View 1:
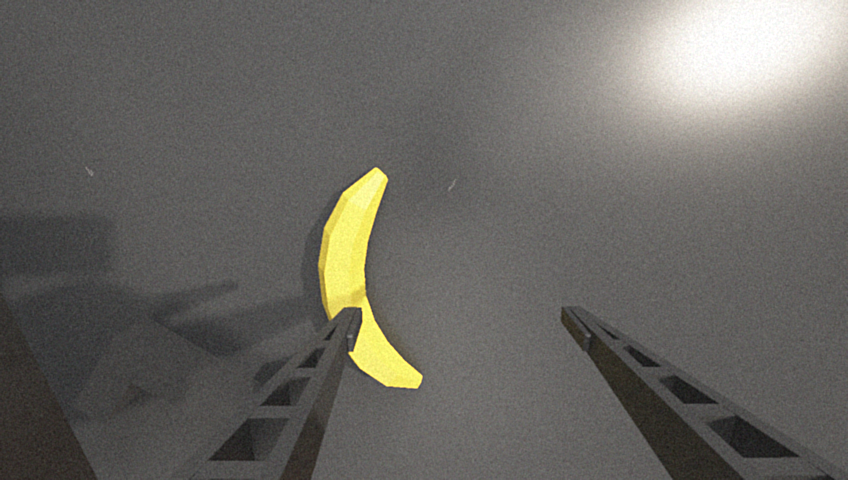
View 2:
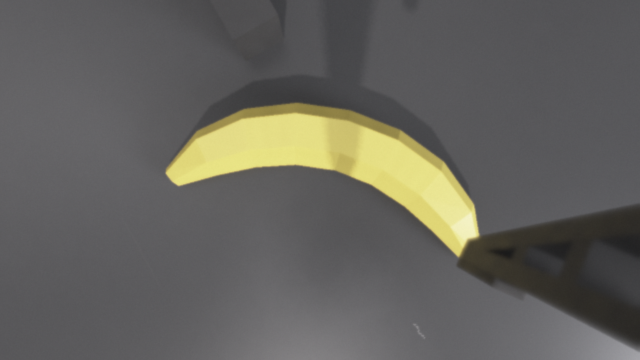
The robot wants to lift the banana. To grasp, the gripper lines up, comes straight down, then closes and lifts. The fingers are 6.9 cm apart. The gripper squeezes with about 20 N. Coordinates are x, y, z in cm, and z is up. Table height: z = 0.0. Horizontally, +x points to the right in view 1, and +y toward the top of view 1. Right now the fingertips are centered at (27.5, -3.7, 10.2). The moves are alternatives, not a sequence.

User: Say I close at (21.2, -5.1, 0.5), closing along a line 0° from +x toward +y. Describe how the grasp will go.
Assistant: It's held firmly, and lifts cleanly.

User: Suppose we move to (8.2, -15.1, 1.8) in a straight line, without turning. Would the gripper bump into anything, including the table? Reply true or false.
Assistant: true
